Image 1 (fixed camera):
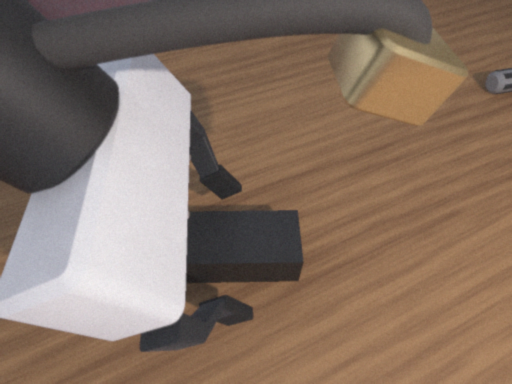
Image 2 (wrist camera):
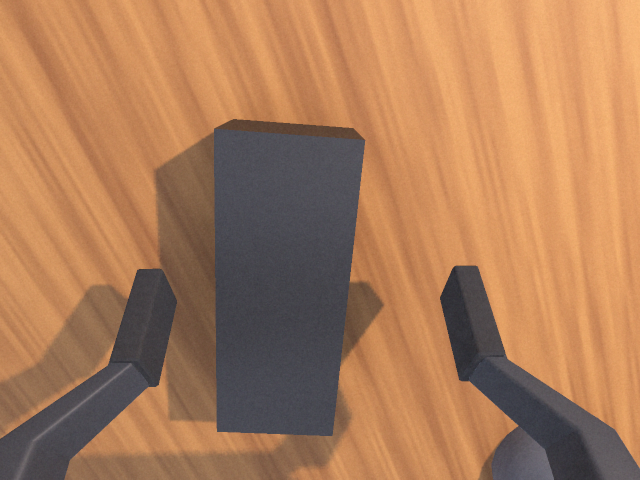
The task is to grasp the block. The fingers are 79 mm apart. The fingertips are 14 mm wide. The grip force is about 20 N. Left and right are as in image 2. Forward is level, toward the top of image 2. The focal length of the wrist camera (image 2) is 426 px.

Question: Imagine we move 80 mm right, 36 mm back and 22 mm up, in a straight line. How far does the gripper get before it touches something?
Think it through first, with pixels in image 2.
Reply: Path of the gripper's tip: [309, 283] to [604, 433]
Height above the table: 29 mm to 51 mm
After 13 mm, a finger hits the block at [215, 324].
Answer: About 13 mm

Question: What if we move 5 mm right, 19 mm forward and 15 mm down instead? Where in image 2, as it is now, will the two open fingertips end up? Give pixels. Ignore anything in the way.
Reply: [194, 206] and [453, 204]

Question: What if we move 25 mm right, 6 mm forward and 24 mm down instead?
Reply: [265, 236] and [498, 234]

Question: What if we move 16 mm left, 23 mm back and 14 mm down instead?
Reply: [142, 327] and [378, 324]

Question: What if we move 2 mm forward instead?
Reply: [170, 279] and [446, 276]

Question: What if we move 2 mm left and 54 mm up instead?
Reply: [60, 430] and [528, 421]

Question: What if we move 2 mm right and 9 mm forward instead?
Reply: [173, 257] and [455, 254]
